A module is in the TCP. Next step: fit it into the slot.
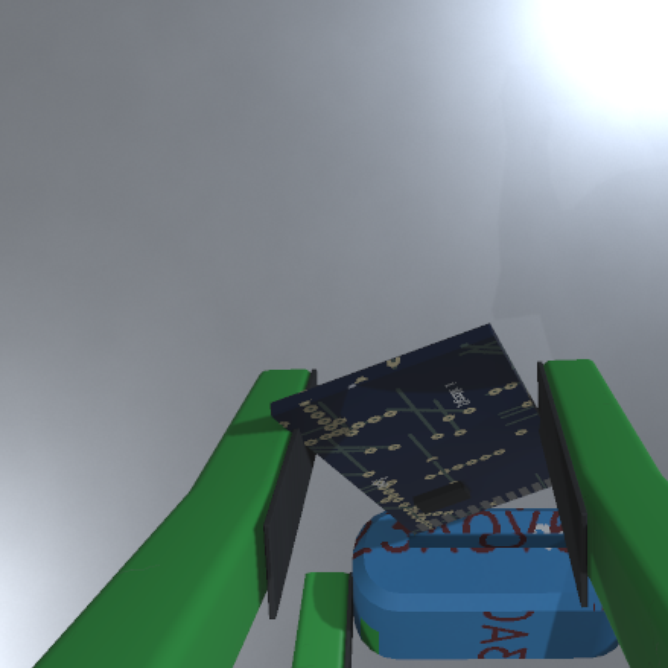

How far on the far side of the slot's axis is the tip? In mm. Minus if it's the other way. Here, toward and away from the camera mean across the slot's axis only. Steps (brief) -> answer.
Tip at (492, 501), slot at (493, 540)
Gap along the axis ≈ 8.9 mm
Pushed straight in, it lands at (488, 535)
Its miss has a component of 4.0 px further from the camera
Scale that way ≈ 6.01 px/mm
Offset = 4.0 / 6.01 = 0.7 mm
Answer: 0.7

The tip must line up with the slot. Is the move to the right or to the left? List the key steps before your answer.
Tip at (492, 501), slot at (493, 540)
Gap along the axis ≈ 8.9 mm
Pushed straight in, it lands at (488, 535)
Its miss has a component of 5.3 px to the left
Scale that way ≈ 6.49 px/mm
Offset = 5.3 / 6.49 = 0.8 mm
Answer: Right

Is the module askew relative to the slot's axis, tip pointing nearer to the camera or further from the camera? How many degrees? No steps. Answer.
Further, 21°

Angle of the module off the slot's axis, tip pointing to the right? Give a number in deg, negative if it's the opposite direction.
15

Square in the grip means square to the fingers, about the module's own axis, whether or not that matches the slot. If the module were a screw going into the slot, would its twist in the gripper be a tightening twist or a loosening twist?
It would be a loosening twist of 12 degrees.

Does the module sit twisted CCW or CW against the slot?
It sits twisted 10° CCW.

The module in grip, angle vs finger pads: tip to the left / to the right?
Right

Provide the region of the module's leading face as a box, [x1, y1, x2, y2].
[412, 468, 574, 535]

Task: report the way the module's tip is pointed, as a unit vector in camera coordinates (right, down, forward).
[0.27, 0.59, 0.76]

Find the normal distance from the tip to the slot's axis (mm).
1.1 mm
